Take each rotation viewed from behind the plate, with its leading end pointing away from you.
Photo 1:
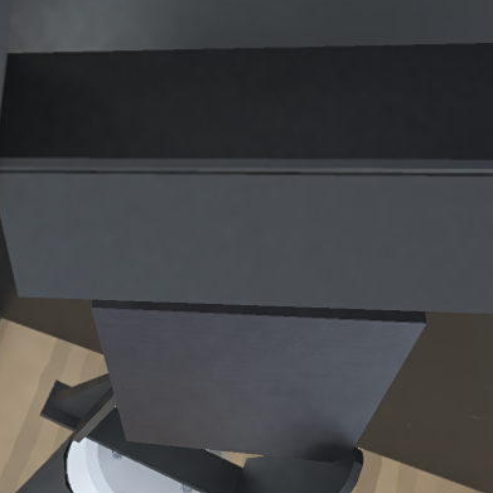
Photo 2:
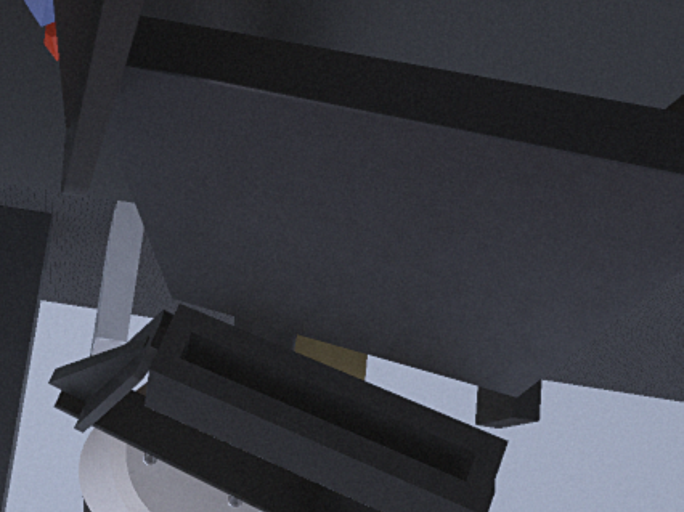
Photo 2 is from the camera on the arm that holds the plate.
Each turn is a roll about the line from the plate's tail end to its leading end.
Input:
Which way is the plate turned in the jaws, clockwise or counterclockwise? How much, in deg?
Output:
clockwise, 15°
